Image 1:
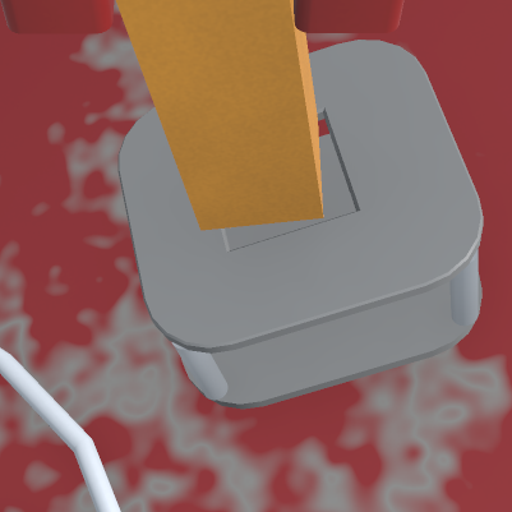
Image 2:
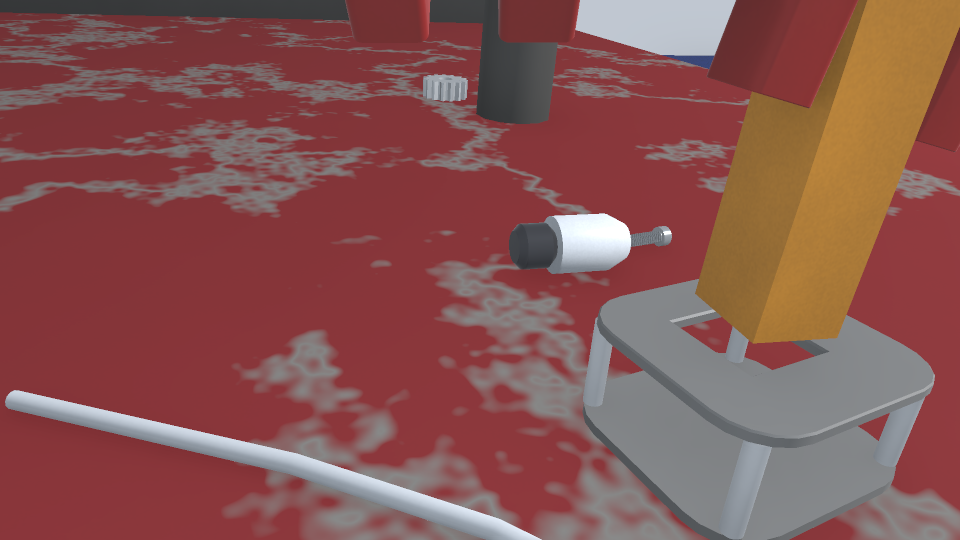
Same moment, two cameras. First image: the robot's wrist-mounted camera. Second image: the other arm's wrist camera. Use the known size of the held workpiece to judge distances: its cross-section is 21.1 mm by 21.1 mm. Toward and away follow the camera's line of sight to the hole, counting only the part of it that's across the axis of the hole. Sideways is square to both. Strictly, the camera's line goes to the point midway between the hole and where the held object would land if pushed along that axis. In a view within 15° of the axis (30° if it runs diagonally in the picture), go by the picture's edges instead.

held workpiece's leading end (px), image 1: [260, 173]
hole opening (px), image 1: [277, 177]
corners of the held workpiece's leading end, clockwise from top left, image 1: [201, 132], [317, 118], [323, 218], [200, 230]
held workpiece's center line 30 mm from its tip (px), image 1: [231, 53]
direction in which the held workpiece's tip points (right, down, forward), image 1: [0.18, 0.43, 0.89]
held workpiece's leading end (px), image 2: [763, 315]
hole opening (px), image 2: [747, 335]
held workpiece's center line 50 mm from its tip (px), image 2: [841, 81]
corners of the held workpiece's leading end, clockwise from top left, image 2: [694, 293], [772, 290], [837, 338], [752, 343]
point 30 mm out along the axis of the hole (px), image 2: [780, 213]
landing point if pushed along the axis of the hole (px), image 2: [754, 347]
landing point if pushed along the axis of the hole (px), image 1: [269, 200]
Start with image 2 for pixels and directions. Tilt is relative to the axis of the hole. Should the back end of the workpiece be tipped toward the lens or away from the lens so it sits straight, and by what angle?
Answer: Toward the lens, 2°
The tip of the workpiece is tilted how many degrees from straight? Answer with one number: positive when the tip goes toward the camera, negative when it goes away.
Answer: +2°
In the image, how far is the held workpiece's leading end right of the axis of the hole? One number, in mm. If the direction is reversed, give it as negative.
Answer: 2.0
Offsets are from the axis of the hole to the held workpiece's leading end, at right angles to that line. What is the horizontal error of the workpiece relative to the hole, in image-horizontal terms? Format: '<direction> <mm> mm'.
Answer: right 2.0 mm
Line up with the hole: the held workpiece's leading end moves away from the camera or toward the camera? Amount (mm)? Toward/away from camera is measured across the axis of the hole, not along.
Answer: away, 4.5 mm
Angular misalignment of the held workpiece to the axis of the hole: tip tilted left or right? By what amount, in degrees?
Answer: left, 2 degrees
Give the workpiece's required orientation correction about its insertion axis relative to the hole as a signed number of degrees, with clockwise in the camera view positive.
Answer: -12°
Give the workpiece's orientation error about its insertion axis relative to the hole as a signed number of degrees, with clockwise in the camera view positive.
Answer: 12°
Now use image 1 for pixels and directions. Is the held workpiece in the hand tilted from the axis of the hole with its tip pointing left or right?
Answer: left
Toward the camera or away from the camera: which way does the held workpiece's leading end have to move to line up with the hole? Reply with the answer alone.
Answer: away
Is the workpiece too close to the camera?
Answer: Yes.
